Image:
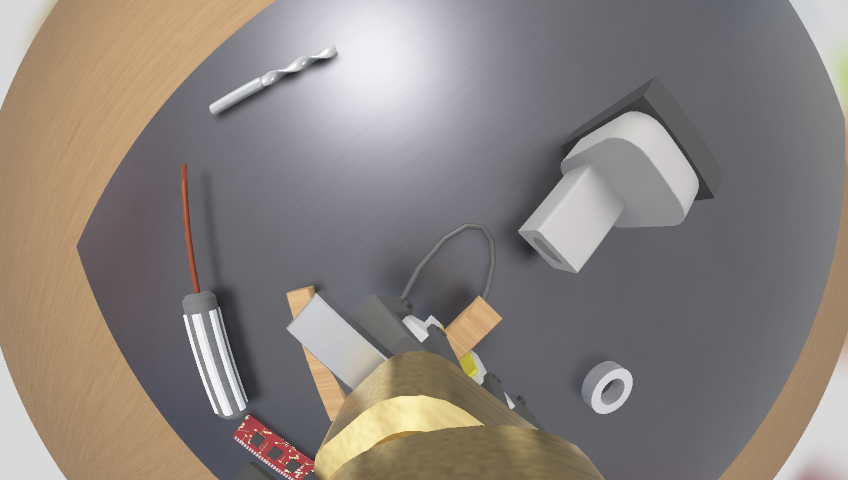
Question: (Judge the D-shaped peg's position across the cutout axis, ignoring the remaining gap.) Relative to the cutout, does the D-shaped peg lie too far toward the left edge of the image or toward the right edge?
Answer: It lies too far toward the left edge.
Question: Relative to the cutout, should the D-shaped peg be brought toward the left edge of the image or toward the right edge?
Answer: It should be brought toward the right edge.
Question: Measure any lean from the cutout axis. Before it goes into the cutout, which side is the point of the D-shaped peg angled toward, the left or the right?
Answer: It's angled toward the right.
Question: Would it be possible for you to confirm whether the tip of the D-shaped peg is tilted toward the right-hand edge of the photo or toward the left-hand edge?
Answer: It is tilted toward the right-hand edge.
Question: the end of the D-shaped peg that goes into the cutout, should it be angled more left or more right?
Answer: left
